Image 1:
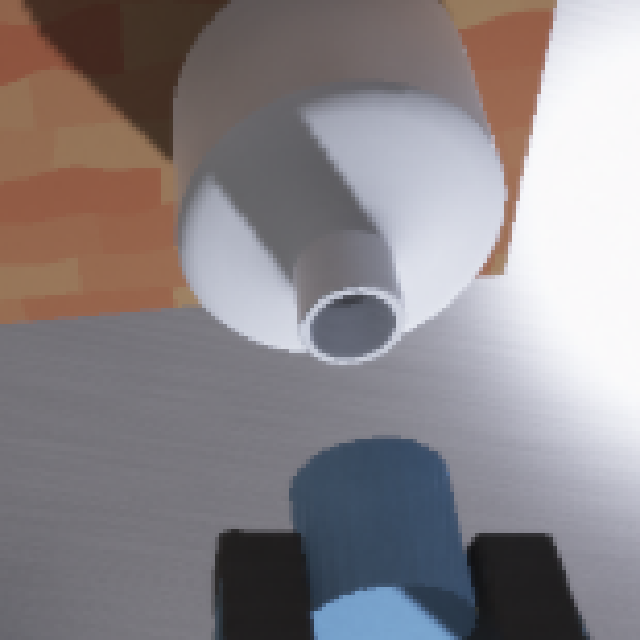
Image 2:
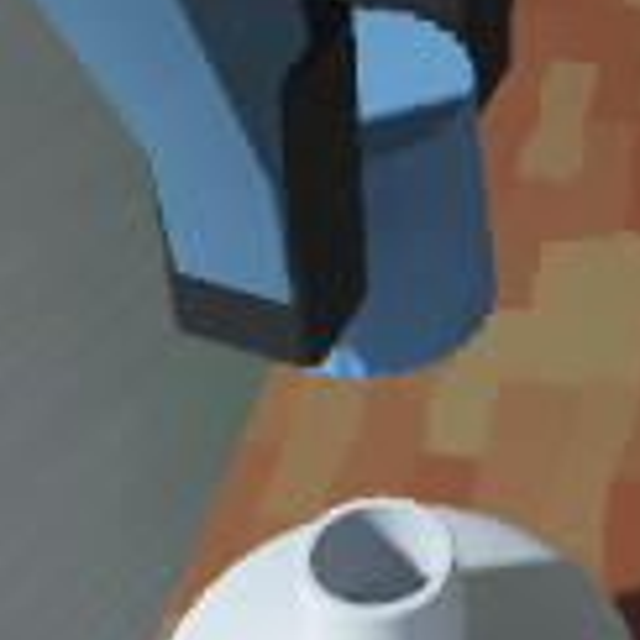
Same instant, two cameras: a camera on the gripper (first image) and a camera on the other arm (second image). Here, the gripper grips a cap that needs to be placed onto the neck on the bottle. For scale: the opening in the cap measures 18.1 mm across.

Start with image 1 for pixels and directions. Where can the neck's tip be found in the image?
(352, 327)
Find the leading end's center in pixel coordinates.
(368, 486)
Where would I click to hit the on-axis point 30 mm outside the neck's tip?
(375, 468)
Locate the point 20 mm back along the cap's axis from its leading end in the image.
(385, 606)
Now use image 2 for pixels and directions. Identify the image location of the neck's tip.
(376, 554)
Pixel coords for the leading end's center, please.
(377, 295)
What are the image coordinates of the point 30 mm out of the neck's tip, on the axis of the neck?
(344, 349)
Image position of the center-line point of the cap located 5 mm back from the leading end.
(369, 253)
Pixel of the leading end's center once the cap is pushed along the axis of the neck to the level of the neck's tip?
(409, 546)
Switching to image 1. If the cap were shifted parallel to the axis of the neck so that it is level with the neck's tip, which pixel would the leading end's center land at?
(342, 313)
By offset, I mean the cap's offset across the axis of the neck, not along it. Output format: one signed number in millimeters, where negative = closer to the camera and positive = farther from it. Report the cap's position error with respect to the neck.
-3
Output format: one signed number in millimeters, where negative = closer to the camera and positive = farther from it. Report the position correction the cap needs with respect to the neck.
3
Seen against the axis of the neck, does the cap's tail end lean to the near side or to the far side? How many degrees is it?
far side, 2°
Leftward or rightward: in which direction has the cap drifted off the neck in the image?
Leftward
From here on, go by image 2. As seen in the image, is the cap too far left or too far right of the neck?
Too far right
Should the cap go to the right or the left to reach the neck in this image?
The left
